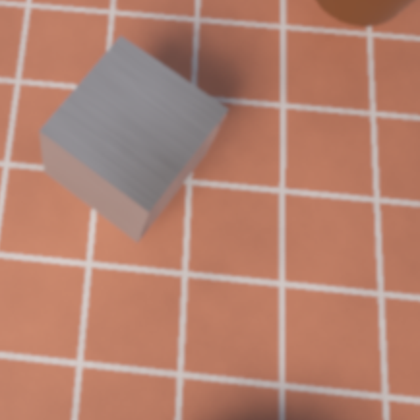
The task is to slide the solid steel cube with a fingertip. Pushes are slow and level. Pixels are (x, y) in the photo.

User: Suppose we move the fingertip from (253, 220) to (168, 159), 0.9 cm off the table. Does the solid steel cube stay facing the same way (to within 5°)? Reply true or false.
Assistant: false
